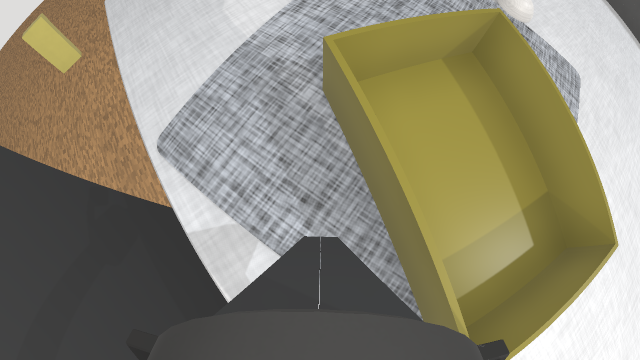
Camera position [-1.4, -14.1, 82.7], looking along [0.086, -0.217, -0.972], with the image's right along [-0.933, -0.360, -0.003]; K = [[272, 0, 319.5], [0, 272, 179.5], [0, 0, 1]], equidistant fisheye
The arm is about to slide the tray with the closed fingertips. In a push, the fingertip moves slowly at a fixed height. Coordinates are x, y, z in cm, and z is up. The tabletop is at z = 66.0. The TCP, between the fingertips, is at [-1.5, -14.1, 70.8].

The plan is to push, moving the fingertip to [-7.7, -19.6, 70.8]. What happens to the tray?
It slides along with almost no turn.
